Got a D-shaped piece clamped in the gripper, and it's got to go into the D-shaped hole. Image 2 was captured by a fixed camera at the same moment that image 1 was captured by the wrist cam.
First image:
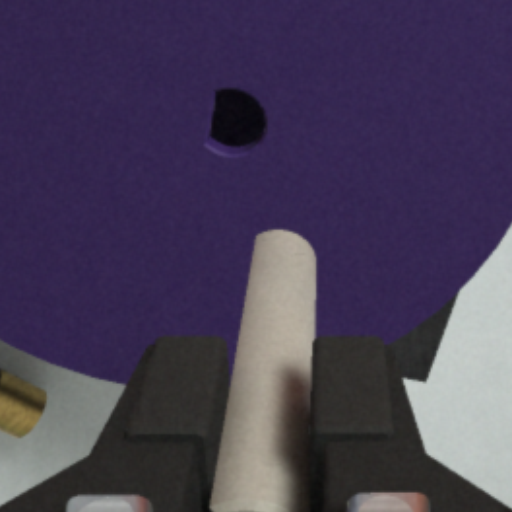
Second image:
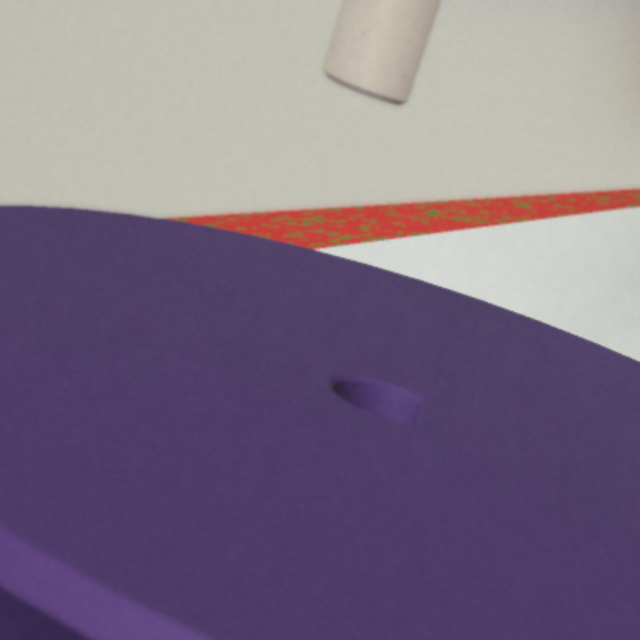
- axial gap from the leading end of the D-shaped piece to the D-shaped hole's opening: 31 mm
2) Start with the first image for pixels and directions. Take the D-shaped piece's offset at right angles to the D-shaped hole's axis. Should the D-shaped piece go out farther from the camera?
No
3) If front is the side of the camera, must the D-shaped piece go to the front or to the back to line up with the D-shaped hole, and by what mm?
To the front, 9 mm.
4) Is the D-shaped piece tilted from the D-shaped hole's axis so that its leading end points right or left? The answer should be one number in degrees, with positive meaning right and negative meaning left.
0
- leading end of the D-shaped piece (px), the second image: (370, 91)
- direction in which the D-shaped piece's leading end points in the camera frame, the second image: [-0.34, 0.90, 0.28]
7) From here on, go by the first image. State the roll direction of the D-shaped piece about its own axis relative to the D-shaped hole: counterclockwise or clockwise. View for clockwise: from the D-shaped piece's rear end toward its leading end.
counterclockwise
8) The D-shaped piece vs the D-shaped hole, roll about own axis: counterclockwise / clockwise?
counterclockwise
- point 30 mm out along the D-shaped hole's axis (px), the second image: (471, 152)
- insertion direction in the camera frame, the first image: [-0.03, -0.48, 0.88]
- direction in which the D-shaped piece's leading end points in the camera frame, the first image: [-0.03, -0.48, 0.88]
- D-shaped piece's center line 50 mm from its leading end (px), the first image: (253, 497)
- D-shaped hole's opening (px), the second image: (386, 399)
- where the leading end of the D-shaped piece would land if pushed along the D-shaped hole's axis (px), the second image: (288, 343)
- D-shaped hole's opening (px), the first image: (231, 123)
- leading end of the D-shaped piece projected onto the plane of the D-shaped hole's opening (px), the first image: (287, 182)
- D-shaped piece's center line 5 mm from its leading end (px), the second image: (384, 48)
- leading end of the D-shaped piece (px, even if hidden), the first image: (279, 260)
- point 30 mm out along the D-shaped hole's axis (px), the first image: (210, 188)
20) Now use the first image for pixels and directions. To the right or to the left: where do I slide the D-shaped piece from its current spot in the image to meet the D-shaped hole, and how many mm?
To the left, 13 mm
